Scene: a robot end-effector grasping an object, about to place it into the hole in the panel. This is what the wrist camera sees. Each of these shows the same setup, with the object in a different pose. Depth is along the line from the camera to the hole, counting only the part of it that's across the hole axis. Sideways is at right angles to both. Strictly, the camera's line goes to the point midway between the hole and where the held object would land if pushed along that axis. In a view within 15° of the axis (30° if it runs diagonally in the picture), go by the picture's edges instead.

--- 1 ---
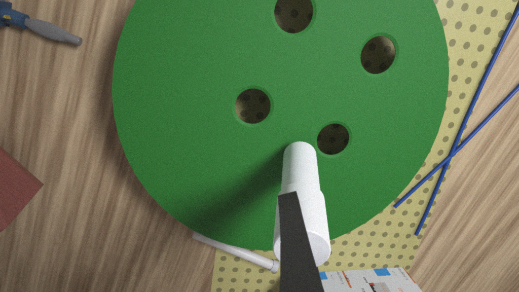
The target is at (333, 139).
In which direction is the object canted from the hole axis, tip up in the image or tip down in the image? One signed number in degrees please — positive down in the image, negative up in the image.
-9

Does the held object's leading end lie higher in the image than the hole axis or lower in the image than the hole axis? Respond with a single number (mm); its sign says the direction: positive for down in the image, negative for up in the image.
+8.5

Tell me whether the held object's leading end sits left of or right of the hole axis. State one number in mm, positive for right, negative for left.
-25.5
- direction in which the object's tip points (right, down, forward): [0.11, -0.49, 0.86]

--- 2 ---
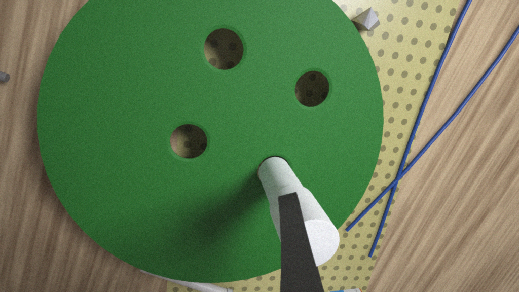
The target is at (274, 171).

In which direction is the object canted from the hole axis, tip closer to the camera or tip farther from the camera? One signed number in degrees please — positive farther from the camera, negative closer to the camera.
0

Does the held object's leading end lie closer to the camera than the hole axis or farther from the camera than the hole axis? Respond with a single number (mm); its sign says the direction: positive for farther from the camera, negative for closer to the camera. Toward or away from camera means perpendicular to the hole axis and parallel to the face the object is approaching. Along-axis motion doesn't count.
0.0

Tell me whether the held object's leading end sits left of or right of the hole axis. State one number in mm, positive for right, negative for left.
0.0
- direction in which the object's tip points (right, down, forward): [-0.16, -0.32, 0.93]

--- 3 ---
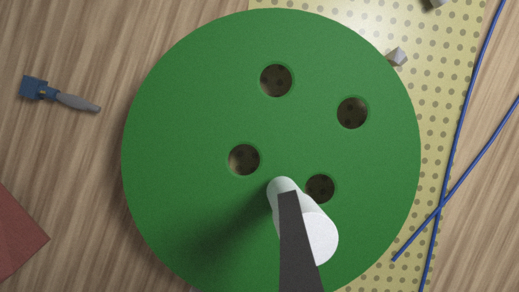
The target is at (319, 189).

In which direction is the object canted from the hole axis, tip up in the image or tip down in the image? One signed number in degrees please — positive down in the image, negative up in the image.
0

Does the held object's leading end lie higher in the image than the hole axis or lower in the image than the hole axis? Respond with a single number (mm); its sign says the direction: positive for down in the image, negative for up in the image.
-1.8

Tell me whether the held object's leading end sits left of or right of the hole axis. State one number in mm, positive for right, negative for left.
-31.0
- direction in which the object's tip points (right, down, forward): [-0.08, -0.11, 0.99]

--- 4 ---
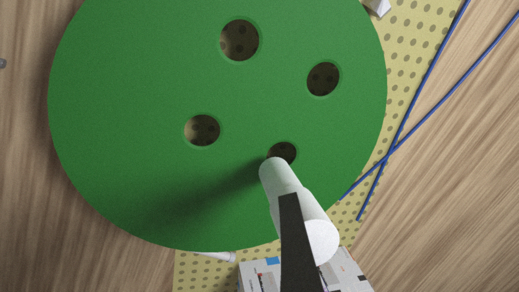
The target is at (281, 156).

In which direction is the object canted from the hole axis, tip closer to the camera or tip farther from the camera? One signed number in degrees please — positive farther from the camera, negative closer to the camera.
+11

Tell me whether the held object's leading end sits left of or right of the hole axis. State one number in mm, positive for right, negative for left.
-10.4
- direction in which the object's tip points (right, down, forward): [-0.16, -0.32, 0.93]

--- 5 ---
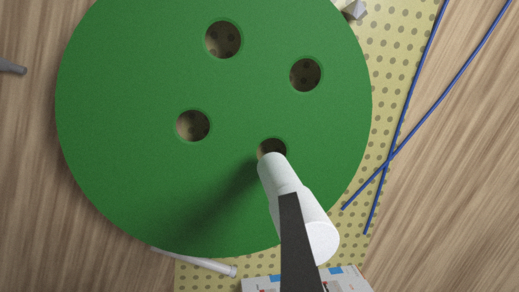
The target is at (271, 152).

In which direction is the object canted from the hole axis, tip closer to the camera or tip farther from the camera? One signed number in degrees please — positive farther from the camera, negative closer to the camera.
-2

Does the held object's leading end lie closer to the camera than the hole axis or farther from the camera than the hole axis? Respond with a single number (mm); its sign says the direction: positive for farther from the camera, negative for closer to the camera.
+0.2

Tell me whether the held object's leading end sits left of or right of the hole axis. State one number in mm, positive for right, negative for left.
-4.6
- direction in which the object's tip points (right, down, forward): [-0.18, -0.37, 0.91]
